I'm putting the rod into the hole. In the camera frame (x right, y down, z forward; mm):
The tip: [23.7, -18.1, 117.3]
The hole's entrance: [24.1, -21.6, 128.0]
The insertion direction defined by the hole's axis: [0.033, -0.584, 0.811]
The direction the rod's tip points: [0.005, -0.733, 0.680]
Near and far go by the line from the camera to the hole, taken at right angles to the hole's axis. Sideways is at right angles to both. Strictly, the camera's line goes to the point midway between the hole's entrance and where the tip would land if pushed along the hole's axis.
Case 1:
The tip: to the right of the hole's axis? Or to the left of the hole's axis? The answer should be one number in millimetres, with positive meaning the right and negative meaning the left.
1
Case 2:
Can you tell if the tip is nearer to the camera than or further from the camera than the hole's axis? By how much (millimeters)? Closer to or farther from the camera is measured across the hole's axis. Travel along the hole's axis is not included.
nearer, 3 mm
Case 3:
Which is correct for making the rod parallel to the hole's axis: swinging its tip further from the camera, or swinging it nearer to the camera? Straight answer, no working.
further
